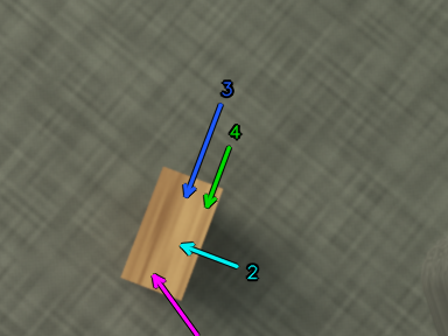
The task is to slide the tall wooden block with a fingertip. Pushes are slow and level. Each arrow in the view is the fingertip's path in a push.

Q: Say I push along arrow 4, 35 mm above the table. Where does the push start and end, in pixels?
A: From (229, 147) to (207, 206)

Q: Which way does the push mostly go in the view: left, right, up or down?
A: down

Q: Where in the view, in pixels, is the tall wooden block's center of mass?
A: (170, 237)

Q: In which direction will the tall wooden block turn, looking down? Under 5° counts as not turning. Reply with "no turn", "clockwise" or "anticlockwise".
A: clockwise
